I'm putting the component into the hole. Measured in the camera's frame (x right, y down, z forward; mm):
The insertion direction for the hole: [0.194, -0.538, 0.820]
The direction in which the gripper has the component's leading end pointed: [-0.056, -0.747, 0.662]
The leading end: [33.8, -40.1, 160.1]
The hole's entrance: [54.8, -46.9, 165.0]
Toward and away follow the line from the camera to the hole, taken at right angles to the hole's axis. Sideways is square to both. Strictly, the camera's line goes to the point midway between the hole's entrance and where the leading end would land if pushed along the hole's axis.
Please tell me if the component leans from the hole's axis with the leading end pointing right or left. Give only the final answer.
left

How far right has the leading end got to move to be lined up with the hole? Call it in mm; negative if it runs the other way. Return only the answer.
+19.3

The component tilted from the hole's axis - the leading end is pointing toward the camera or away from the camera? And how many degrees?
toward, 18°
